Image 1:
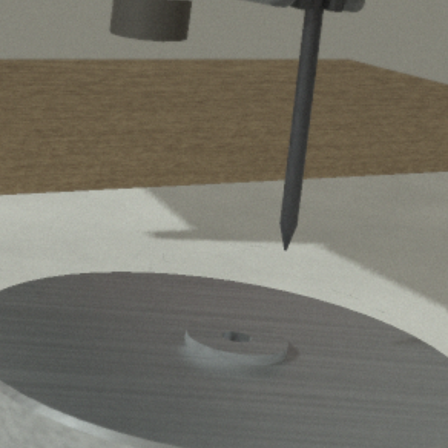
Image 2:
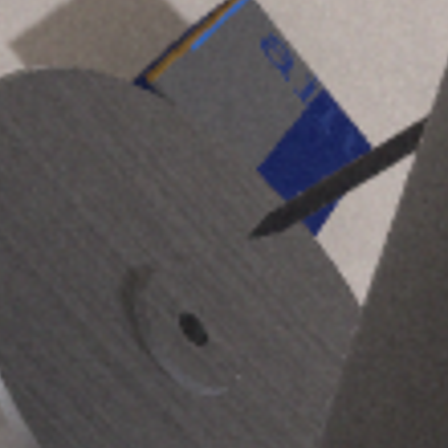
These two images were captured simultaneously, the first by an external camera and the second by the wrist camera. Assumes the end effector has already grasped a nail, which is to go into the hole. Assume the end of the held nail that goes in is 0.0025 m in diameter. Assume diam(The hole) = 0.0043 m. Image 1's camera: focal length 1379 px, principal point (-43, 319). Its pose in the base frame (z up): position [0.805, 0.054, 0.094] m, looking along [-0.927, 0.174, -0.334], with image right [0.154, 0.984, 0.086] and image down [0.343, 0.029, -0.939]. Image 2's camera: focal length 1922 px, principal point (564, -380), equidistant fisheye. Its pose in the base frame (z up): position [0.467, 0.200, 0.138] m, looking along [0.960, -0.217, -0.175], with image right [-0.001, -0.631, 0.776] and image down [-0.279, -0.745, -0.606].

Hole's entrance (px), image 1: (236, 336)
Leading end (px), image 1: (285, 250)
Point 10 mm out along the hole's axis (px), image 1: (247, 270)
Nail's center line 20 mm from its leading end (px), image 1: (302, 107)
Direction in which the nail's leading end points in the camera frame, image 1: [-0.06, 0.97, 0.24]
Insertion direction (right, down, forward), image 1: [-0.09, 0.94, 0.33]
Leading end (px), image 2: (249, 237)
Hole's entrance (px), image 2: (193, 329)
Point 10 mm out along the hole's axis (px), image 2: (261, 284)
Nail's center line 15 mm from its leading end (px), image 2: (357, 172)
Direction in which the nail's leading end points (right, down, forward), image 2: [-0.78, 0.57, 0.27]
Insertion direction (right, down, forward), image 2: [-0.78, 0.61, 0.17]
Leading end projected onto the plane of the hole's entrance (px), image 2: (159, 298)
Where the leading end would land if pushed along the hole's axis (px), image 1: (270, 337)
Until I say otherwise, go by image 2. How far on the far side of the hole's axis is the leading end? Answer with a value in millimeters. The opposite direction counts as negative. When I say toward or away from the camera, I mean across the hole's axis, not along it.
-2
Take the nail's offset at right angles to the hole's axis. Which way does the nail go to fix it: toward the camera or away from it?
Away from the camera, 2 mm.
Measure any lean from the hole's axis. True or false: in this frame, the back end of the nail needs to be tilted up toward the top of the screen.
True
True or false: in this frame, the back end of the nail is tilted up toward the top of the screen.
False
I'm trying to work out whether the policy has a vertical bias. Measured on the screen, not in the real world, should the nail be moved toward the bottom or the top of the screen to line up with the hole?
Bottom
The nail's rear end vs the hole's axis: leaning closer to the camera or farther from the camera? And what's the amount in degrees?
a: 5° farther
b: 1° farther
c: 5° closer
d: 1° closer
c
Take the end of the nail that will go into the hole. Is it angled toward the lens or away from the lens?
Away from the lens
